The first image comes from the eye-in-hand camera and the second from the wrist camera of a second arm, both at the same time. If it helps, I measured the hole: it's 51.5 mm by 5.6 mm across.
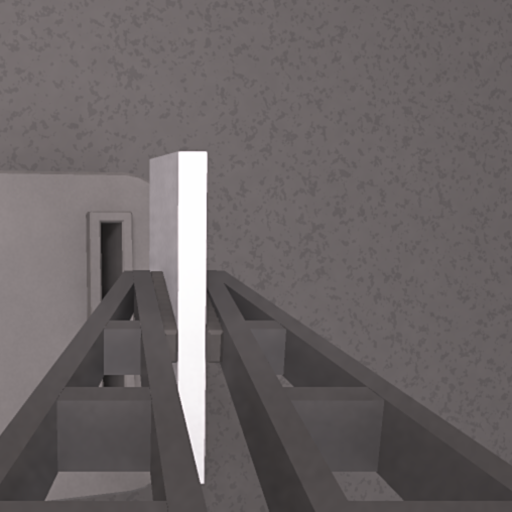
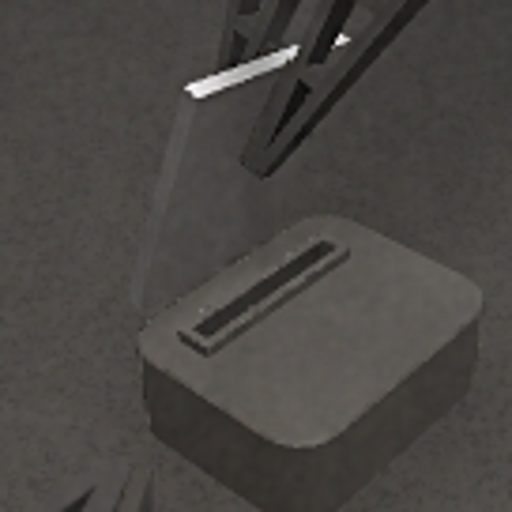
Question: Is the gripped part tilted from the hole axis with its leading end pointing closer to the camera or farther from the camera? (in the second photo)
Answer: farther

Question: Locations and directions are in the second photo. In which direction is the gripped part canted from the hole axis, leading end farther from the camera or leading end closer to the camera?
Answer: farther

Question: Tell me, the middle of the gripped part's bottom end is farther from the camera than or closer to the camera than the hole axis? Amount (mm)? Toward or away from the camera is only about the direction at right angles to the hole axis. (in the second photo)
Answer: closer, 5.1 mm

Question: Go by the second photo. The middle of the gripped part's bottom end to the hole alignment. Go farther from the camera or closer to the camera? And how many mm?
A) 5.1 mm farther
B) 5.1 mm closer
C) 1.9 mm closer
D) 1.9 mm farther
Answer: A

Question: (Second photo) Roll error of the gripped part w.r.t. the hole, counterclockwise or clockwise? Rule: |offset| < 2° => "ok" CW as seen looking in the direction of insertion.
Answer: ok
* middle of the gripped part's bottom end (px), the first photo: (158, 263)
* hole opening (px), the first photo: (113, 324)
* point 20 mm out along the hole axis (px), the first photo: (140, 333)
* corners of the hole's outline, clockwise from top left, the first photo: (101, 222), (122, 222), (125, 428), (104, 430)
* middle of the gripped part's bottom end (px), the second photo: (204, 265)
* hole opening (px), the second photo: (267, 285)
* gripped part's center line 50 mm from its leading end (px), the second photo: (255, 113)
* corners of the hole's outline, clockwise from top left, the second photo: (191, 327), (322, 238), (337, 246), (207, 337)
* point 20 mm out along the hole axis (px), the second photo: (266, 223)
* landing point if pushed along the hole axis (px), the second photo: (206, 299)
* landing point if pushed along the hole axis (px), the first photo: (141, 263)
